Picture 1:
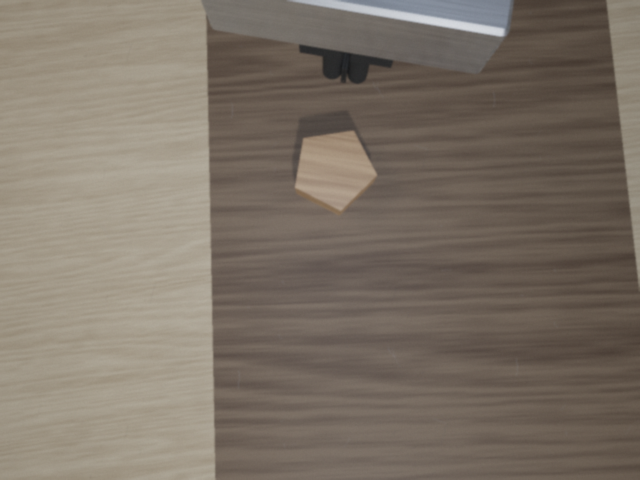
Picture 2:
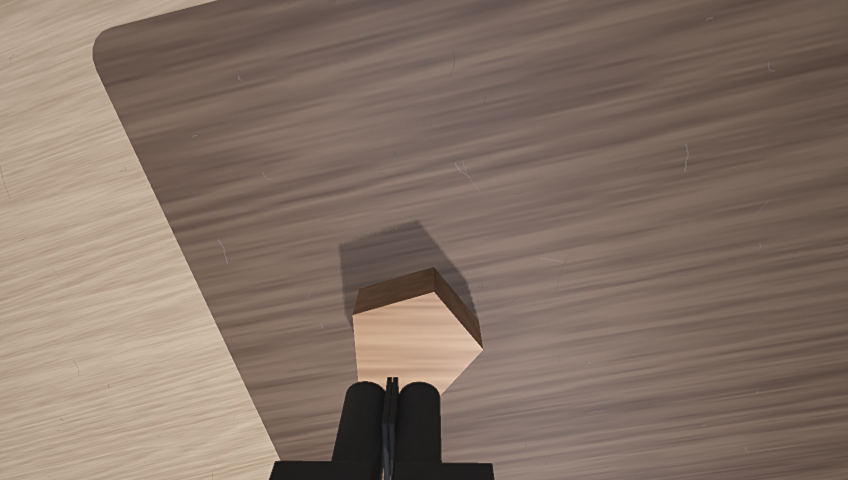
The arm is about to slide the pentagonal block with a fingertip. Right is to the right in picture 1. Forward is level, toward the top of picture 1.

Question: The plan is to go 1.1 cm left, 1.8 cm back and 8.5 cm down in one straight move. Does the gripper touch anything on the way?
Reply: Yes
